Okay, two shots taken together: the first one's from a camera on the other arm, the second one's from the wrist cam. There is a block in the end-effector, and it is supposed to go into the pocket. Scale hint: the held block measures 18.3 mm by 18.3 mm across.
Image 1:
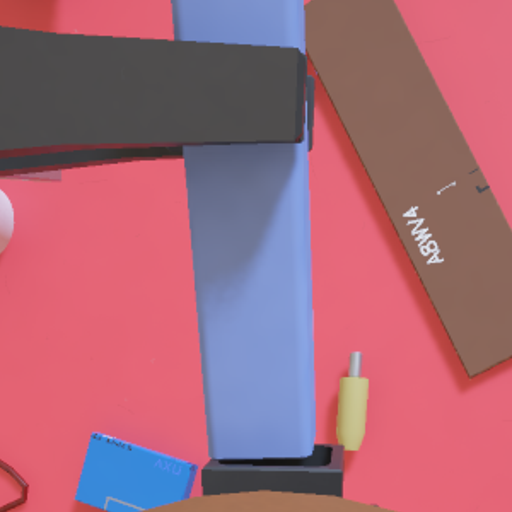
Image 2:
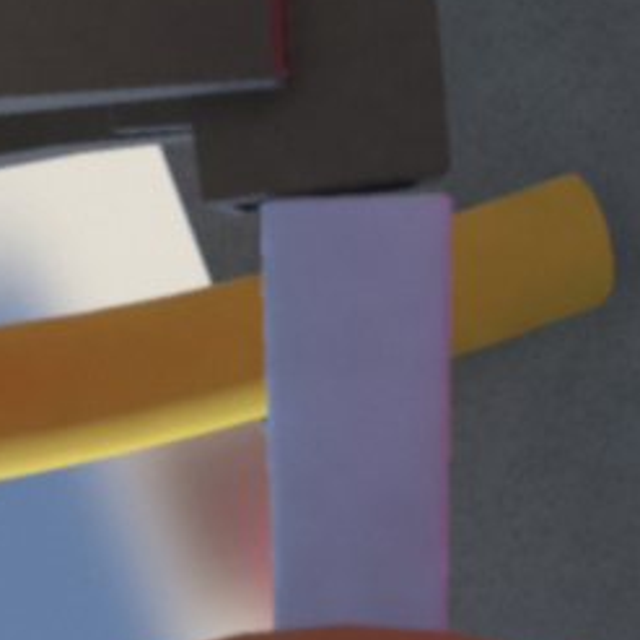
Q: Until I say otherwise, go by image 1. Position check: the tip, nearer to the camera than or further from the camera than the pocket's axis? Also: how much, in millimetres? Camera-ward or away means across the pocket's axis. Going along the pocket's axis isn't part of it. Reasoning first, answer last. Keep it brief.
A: Image 1: tip at (264, 444), pocket at (277, 454)
Image 2: tip at (356, 204), pocket at (330, 196)
Let g be the gap along the axis, d the offset away from image 1's camera, and s the offset to the right in image 1
s ≈ -2.4 mm
In image 1 it looks 1.8 mm out along the axis: 0.98 g + 0.19 d = 1.8
In image 2 it looks 2.5 mm across the axis (right is positive): 0.99 d + 0.13 s = 2.5
Solving: g = 1.3 mm, d = 2.8 mm
Answer: 2.8 mm further

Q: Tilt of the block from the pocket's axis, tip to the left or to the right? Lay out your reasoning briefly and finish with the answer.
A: Tip at (264, 444)
50 mm back along its center line: (247, 141)
If it were straight, that would be at (263, 145)
The difference has a component of 14.9 px to the left
At about 6.17 px/mm, that's 14.9 / 6.17 = 2.4 mm
Its back end leans asin(2.4 / 50) = 3° that way, so its tip points to the right
Answer: right

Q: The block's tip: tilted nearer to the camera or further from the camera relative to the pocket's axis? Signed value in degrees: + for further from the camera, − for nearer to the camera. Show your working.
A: If it were straight, the block would be seen about 80° from end-on
It's seen about 74° from end-on
Its back end leans 80 - 74 = 6° nearer to the camera, so its tip points further from the camera
Answer: 6

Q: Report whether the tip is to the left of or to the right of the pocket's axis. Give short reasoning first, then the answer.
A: Tip at (264, 444), pocket at (277, 454)
Gap along the axis ≈ 1.3 mm
Pushed straight in, it lands at (264, 451)
Its miss has a component of 13.3 px to the left
Scale that way ≈ 5.5 px/mm
Offset = 13.3 / 5.5 = 2.4 mm
Answer: left

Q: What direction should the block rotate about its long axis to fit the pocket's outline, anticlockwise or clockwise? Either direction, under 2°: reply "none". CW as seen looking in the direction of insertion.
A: none

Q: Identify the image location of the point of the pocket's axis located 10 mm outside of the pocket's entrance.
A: (277, 398)

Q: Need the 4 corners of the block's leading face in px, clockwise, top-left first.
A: (223, 432), (316, 430), (311, 458), (206, 460)

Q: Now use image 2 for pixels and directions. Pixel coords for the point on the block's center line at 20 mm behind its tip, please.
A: (358, 406)

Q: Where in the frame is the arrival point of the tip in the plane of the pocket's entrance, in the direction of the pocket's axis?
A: (355, 191)
